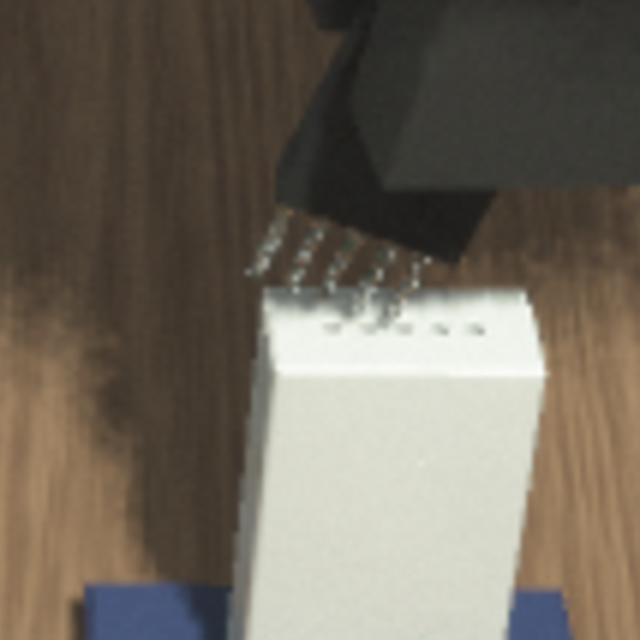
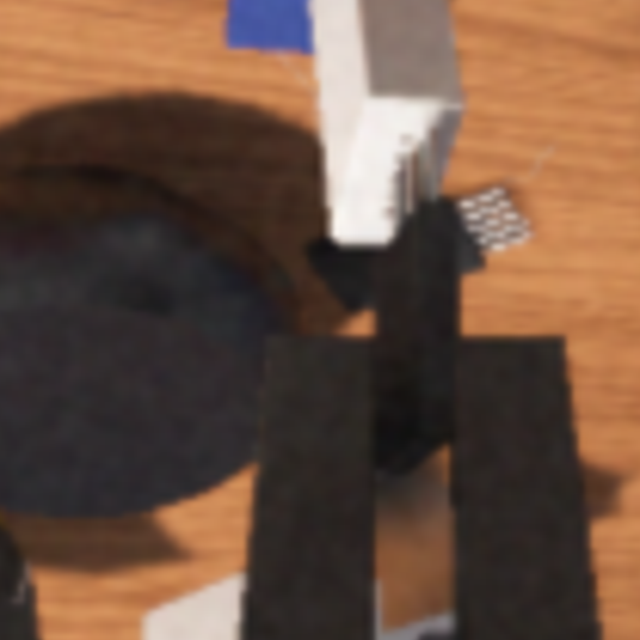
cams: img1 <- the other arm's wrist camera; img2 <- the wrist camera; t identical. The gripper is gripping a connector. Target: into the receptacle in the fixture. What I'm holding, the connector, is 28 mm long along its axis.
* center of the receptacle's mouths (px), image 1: (403, 326)
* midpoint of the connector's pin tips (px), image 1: (322, 296)
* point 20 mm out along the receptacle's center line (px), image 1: (432, 97)
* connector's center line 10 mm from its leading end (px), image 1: (379, 192)
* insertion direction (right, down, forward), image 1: [-0.06, 0.88, 0.47]
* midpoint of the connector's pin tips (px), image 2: (412, 153)
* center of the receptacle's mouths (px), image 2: (397, 177)
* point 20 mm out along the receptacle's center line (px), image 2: (418, 350)
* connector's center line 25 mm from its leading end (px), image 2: (414, 421)
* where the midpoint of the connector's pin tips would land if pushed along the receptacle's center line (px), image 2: (410, 132)
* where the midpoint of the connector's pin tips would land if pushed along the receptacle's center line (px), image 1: (318, 324)
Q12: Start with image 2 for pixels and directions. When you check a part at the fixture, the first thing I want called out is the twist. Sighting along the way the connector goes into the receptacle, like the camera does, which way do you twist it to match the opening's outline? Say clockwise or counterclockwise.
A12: counterclockwise
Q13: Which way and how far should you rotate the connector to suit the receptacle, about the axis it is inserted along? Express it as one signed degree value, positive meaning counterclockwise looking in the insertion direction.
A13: +6°
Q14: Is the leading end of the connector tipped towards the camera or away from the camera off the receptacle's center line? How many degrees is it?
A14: towards, 17°
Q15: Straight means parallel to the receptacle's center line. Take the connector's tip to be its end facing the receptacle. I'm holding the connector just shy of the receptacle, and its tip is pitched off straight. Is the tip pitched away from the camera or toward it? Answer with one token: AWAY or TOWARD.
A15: TOWARD
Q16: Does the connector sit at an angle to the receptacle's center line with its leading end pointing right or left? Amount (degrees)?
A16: right, 7°
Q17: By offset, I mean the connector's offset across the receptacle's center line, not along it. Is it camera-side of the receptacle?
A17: Yes.
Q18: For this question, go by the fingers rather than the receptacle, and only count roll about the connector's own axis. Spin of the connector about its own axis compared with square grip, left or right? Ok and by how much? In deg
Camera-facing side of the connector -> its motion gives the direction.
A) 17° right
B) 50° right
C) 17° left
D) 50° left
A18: A
